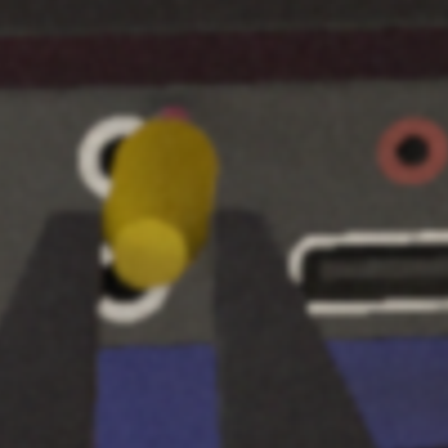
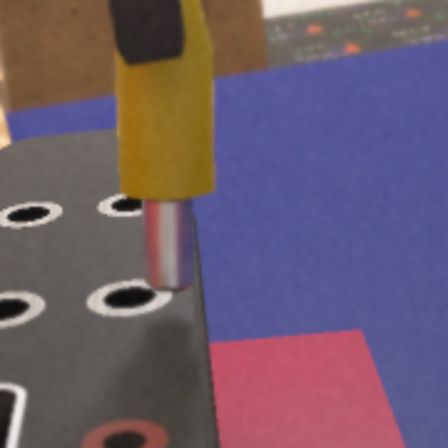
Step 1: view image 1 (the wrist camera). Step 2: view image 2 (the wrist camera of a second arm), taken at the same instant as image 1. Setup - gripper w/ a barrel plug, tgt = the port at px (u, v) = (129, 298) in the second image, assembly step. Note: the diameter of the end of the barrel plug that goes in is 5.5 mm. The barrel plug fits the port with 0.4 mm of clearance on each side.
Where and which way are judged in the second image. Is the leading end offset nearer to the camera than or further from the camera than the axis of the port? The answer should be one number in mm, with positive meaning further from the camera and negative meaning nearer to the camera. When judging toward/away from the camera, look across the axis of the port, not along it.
-5.5
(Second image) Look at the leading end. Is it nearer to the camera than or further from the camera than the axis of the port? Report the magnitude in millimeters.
nearer, 5.5 mm
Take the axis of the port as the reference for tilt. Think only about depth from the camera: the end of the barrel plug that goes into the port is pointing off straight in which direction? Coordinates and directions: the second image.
Toward the camera
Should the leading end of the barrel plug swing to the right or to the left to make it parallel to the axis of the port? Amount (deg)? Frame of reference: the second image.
right, 5 degrees
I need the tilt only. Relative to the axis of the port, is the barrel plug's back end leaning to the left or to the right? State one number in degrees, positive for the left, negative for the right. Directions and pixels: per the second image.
-5
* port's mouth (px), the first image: (124, 159)
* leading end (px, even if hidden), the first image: (174, 129)
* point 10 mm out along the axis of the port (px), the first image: (127, 200)
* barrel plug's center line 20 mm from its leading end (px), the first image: (160, 199)
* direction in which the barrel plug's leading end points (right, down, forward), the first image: [0.07, -0.18, 0.98]
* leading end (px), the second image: (169, 287)
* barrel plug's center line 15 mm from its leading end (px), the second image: (166, 153)
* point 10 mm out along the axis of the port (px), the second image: (119, 217)
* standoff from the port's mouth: 3.1 mm
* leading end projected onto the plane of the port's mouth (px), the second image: (172, 313)
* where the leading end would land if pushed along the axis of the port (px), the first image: (172, 117)
